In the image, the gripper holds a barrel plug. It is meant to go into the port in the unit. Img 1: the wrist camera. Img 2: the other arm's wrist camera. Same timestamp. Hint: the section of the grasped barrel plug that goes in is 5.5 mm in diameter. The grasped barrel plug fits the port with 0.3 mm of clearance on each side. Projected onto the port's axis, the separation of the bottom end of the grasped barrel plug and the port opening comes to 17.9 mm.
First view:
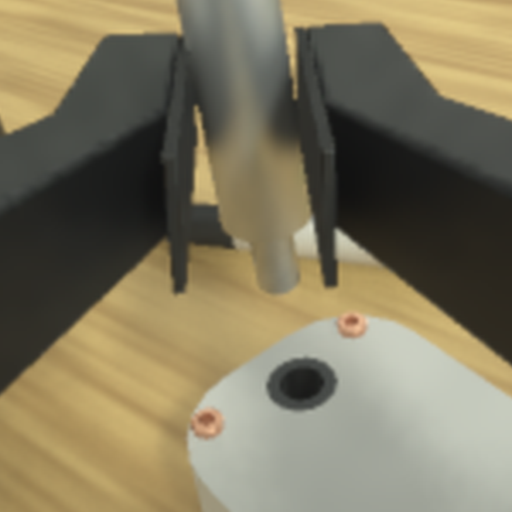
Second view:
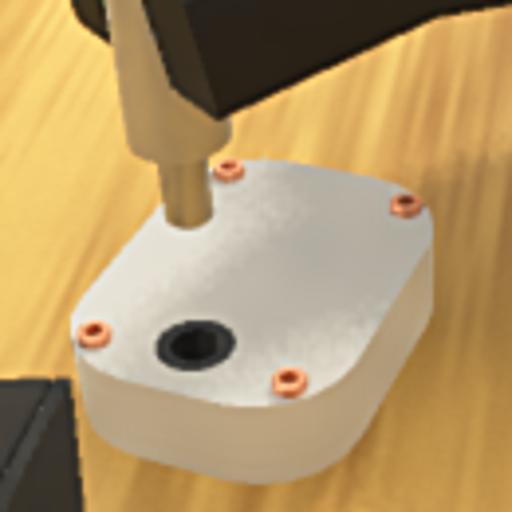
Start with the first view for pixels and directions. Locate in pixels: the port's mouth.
(301, 383)

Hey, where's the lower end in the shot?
(279, 284)

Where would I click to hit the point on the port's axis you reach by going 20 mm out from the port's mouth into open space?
(281, 265)

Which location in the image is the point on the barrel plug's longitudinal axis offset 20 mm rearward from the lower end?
(255, 151)

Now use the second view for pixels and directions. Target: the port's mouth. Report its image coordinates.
(195, 345)

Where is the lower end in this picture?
(190, 220)

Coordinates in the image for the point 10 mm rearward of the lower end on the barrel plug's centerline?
(180, 143)

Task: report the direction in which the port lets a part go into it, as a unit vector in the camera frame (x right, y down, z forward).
[0.05, 0.75, 0.66]

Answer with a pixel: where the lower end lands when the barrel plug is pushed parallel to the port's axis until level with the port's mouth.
(205, 344)

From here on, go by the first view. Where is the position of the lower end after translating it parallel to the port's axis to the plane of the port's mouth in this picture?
(298, 390)

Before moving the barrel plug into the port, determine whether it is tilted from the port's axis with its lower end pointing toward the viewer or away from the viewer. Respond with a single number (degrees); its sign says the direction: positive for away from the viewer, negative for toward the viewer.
0

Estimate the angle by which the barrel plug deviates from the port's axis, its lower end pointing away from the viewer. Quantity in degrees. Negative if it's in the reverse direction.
0

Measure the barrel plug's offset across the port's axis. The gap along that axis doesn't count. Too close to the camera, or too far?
Too close.

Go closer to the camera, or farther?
Farther.
